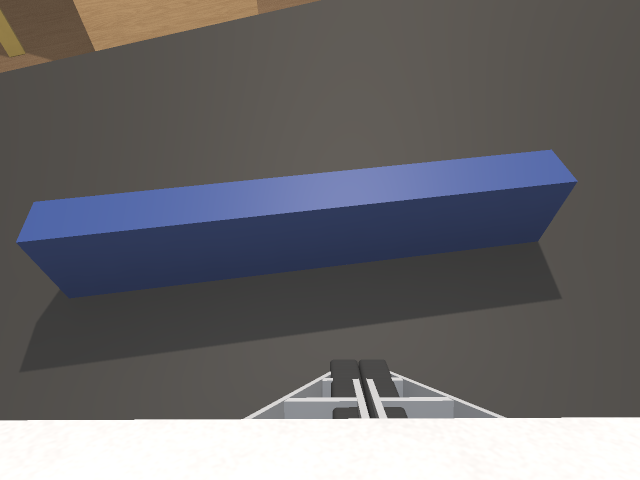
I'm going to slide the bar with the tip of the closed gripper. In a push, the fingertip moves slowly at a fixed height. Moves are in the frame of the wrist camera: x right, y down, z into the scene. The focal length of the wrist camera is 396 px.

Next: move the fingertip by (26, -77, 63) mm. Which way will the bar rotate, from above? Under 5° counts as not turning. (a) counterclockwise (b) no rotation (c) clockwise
a
